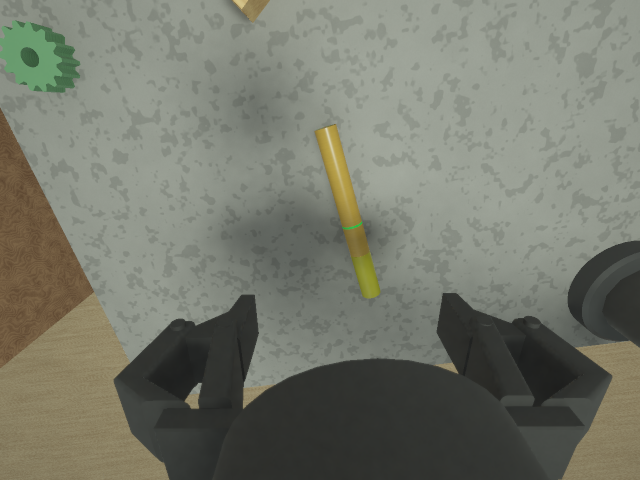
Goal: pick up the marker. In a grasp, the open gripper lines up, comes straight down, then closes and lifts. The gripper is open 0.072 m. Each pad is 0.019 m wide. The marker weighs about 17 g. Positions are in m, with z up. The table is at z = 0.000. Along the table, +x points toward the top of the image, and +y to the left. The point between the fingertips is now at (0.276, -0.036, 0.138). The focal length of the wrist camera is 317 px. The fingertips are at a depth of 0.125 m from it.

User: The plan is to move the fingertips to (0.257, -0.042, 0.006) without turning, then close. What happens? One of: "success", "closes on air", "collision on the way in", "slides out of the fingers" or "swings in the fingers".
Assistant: success

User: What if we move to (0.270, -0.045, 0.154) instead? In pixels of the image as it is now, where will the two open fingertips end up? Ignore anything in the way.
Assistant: (273, 355) and (477, 353)

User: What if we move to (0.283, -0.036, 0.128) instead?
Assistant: (259, 286) and (433, 285)

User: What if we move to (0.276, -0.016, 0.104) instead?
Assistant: (228, 273) and (373, 271)

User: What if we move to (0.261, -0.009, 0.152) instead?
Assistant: (178, 369) and (371, 367)

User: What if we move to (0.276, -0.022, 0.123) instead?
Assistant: (229, 293) and (393, 292)

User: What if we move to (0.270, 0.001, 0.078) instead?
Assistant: (211, 260) and (336, 258)

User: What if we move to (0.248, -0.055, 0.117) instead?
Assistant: (307, 336) and (455, 335)
